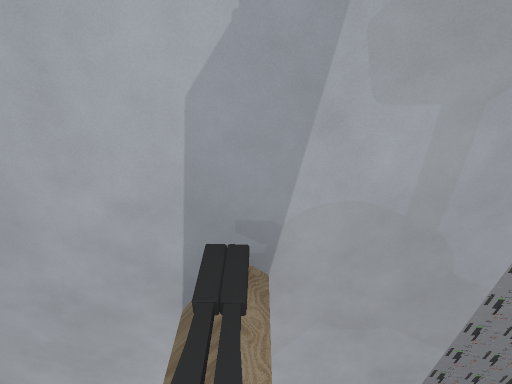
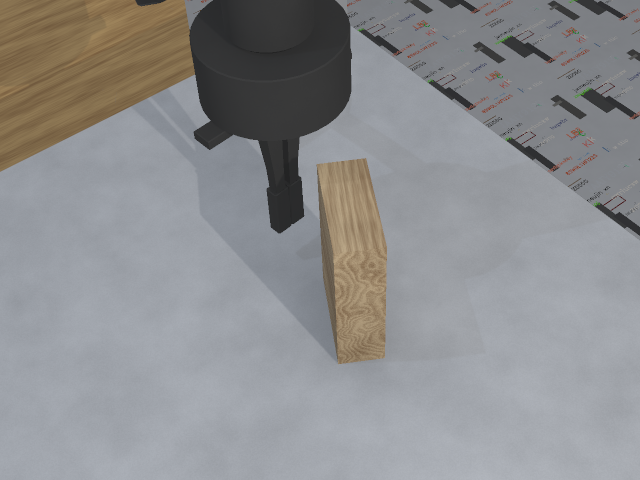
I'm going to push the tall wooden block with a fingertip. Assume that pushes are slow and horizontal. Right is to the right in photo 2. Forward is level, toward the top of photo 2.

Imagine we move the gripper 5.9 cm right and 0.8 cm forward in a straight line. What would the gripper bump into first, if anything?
Nothing
